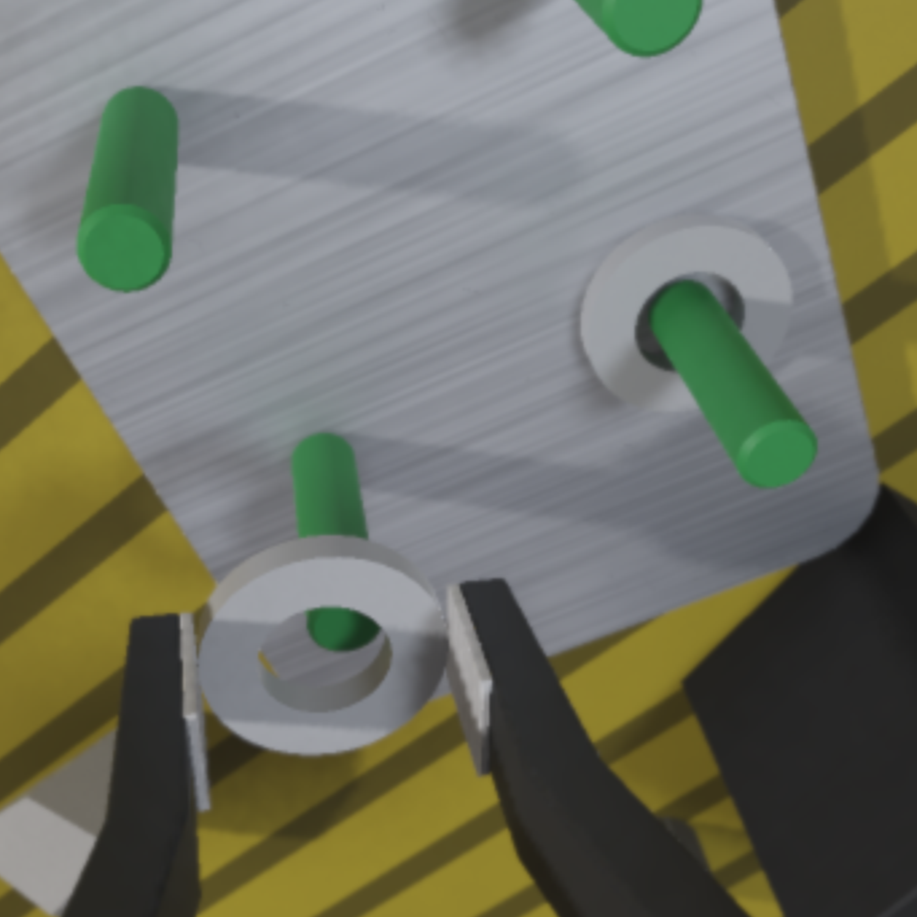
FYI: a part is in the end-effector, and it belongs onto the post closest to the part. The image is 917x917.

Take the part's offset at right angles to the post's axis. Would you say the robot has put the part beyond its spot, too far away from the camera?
No
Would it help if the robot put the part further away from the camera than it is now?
Yes
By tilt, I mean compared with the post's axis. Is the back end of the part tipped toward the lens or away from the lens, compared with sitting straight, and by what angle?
Toward the lens, 2°
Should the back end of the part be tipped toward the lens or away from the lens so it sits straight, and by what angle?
Away from the lens, 2°
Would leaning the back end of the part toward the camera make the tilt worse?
Yes
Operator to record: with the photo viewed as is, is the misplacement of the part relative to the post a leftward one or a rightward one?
Leftward
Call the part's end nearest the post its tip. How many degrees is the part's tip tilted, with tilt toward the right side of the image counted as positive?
-3°
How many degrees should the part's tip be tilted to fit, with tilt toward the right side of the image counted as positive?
3°
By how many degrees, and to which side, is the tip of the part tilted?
3° to the left
